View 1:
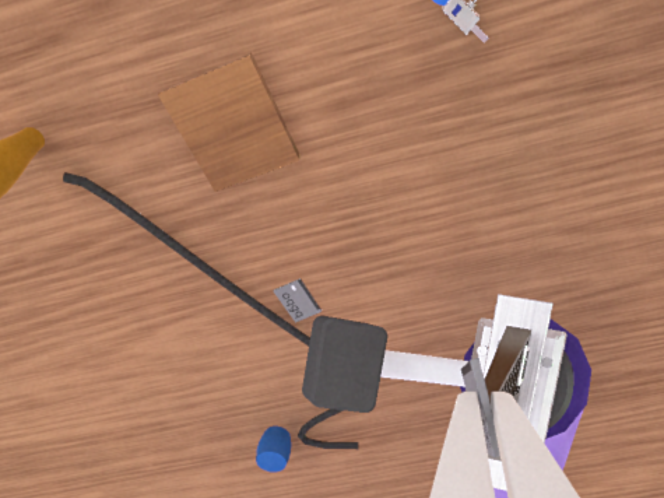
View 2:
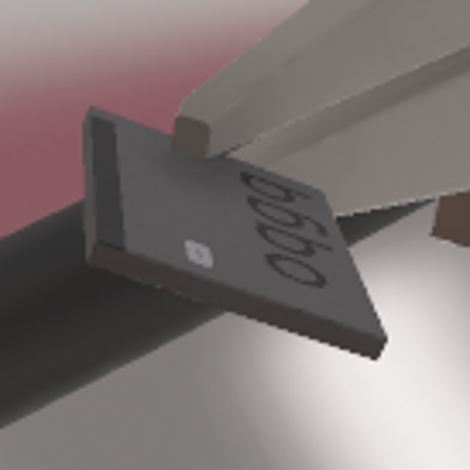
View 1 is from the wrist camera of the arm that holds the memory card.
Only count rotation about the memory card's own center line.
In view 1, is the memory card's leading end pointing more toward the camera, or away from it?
Away
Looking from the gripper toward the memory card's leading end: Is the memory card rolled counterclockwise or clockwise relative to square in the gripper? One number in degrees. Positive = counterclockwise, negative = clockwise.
14
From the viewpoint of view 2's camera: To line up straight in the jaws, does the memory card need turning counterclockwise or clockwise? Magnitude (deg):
Counterclockwise, 14°
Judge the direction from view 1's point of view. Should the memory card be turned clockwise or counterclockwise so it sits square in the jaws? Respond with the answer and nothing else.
Clockwise
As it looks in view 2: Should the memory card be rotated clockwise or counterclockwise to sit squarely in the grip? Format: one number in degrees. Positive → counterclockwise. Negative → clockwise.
14
